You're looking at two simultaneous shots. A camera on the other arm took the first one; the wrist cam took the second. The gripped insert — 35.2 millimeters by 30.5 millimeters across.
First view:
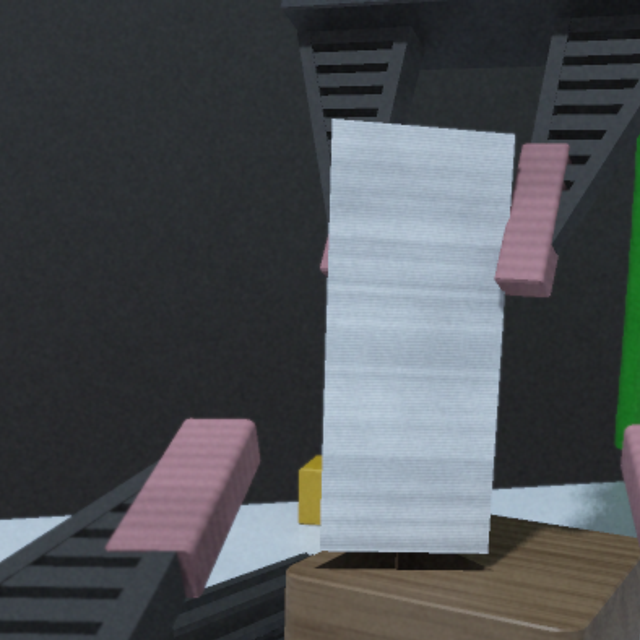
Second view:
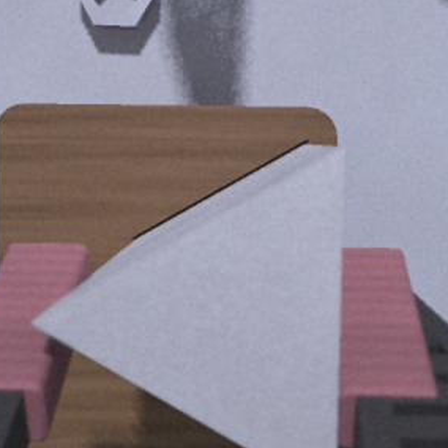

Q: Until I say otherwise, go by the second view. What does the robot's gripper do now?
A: It's lined up and straight, so guide it straight in.

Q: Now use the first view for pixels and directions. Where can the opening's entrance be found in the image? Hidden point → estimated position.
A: [402, 553]

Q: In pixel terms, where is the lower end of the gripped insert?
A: [402, 538]

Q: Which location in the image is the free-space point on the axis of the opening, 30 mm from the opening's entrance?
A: [408, 420]

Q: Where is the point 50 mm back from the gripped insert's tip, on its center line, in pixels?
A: [412, 309]

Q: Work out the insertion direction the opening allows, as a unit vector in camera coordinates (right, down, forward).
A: [-0.06, 0.98, 0.18]

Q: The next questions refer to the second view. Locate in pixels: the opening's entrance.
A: [247, 239]

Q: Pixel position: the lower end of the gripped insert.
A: [247, 239]

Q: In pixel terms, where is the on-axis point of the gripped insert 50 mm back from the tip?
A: [242, 277]

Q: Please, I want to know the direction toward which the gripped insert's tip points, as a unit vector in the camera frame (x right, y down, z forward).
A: [0.01, -0.13, 0.99]

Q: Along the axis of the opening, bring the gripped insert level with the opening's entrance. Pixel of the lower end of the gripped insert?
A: [247, 238]

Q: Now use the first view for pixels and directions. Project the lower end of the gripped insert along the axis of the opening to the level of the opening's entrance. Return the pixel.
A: [401, 554]
